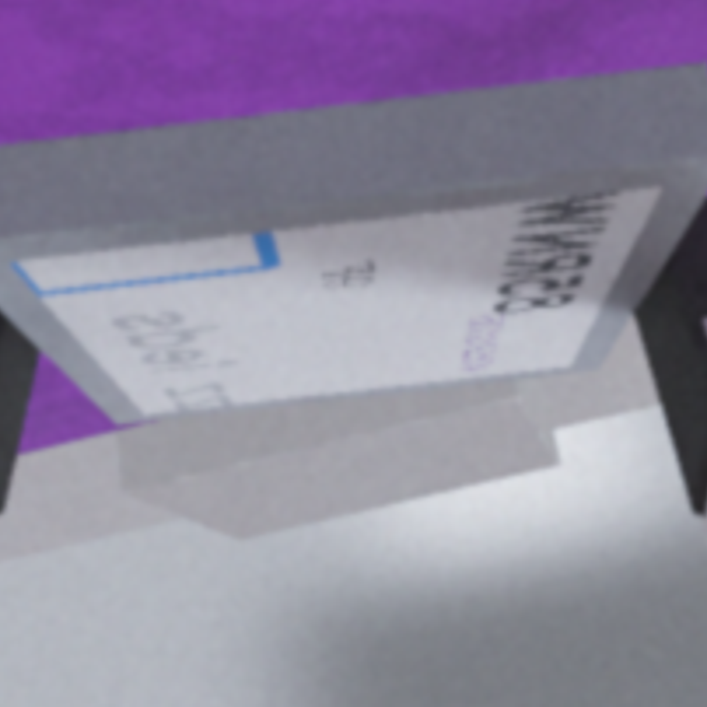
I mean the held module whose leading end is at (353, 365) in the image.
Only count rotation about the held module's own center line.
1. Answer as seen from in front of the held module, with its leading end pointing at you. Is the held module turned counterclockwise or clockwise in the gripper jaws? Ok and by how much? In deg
6 degrees clockwise
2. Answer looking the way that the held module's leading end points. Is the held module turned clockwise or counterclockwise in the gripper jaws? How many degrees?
6 degrees counterclockwise
